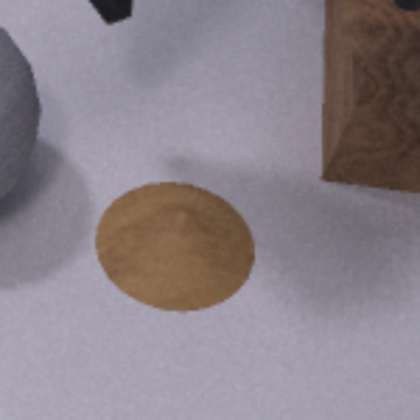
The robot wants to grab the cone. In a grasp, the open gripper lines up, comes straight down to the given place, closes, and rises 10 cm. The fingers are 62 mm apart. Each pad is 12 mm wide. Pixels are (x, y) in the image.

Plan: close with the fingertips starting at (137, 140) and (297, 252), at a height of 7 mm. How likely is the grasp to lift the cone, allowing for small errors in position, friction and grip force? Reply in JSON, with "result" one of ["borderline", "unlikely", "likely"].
{"result": "unlikely"}
